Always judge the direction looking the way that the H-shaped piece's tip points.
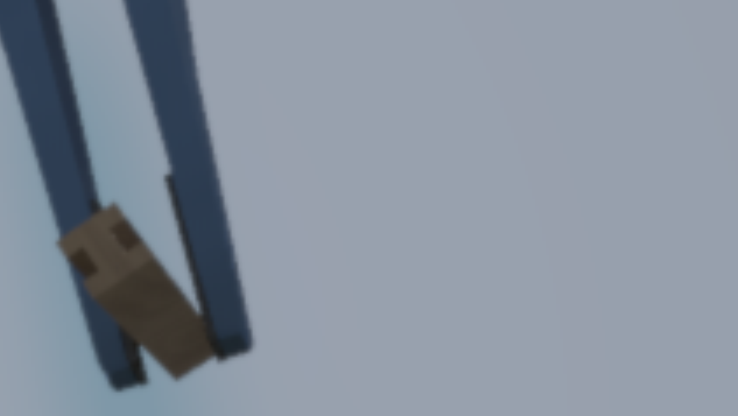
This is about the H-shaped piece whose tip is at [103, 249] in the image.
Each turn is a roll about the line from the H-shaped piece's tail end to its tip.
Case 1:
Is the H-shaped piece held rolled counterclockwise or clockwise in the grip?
Clockwise
